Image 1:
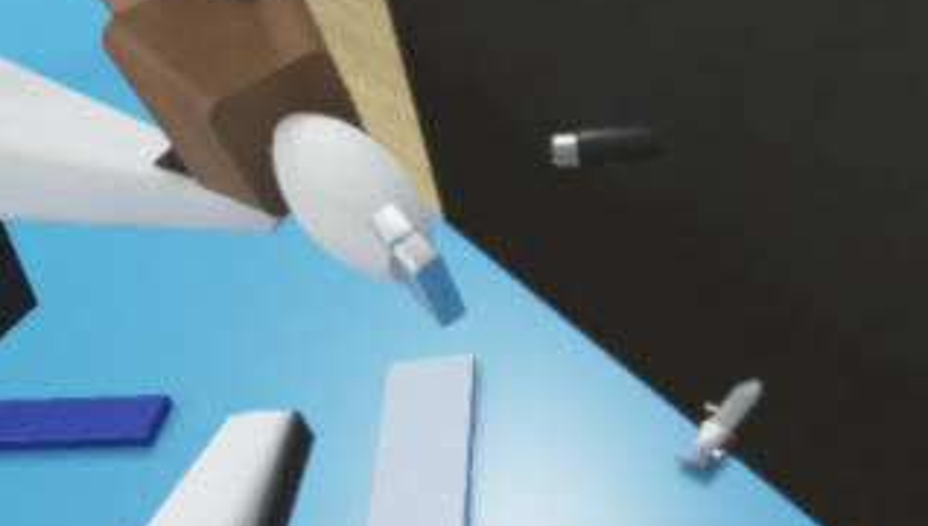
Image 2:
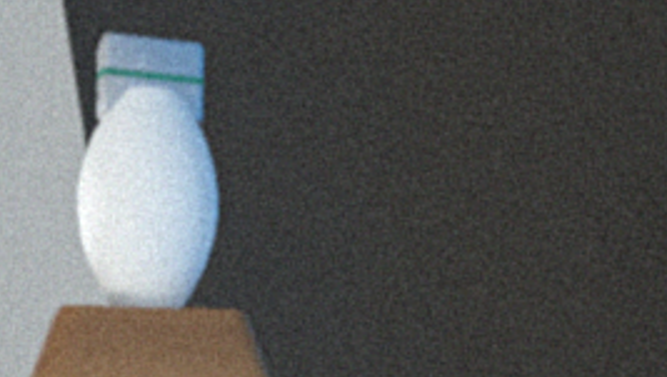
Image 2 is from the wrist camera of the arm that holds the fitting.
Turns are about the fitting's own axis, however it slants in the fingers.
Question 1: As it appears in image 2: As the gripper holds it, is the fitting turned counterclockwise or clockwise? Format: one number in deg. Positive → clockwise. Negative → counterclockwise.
16

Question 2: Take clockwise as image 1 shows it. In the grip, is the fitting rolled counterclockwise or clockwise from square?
Counterclockwise

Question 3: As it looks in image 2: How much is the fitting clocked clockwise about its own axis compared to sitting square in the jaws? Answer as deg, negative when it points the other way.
16
